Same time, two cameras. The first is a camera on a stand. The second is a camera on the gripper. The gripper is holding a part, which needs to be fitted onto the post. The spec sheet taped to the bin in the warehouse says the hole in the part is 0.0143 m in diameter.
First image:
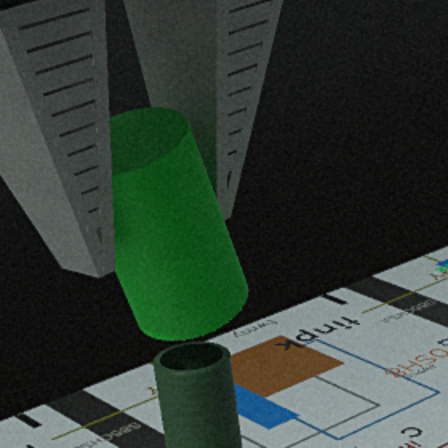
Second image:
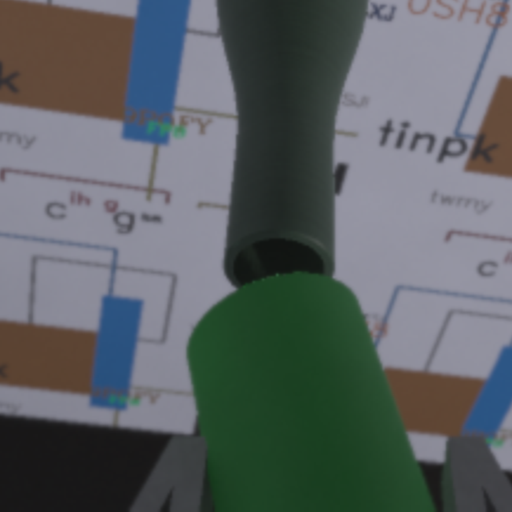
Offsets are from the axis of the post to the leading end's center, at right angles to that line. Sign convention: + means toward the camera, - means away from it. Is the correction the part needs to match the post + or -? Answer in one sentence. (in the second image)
The correction is -.
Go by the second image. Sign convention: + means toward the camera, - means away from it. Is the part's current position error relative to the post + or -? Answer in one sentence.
The error is +.
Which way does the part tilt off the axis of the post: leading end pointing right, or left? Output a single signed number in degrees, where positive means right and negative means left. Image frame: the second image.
-16
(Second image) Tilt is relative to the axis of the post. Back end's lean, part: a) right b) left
a
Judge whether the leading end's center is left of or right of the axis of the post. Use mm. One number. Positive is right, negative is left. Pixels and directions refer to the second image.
-0.1
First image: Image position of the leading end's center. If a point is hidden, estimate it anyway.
[193, 305]
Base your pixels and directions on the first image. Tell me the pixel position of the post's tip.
[191, 356]
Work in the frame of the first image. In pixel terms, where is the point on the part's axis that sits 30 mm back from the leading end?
[130, 146]
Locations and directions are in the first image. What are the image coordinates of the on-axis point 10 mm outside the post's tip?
[183, 301]
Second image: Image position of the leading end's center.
[274, 332]
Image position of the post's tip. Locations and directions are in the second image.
[278, 269]
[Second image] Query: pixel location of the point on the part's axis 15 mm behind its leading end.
[312, 468]
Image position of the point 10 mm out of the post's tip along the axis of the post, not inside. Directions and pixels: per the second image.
[275, 347]
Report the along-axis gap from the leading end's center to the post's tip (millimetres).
9.8 mm
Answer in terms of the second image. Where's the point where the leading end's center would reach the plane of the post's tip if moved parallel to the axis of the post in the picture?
[278, 256]
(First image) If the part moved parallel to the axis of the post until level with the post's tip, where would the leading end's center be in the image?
[201, 359]
